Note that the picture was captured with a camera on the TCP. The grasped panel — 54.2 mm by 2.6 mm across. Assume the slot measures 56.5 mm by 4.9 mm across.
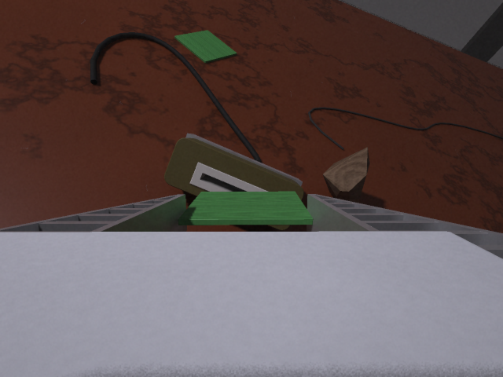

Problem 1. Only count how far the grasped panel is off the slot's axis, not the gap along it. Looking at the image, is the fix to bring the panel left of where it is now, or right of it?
The fix is to bring it left.
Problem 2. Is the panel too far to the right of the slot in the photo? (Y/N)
Y
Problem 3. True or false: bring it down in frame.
True
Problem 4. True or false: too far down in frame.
False
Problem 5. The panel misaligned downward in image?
No
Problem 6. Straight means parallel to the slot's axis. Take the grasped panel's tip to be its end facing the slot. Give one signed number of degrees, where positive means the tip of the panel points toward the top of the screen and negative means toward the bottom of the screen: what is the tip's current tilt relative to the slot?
2
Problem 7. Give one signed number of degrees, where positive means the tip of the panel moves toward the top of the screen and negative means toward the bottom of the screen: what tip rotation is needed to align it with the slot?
-2
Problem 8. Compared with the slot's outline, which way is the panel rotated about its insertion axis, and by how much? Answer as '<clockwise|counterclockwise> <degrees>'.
counterclockwise 23
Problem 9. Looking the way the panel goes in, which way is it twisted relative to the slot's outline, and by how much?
Counterclockwise, 23°
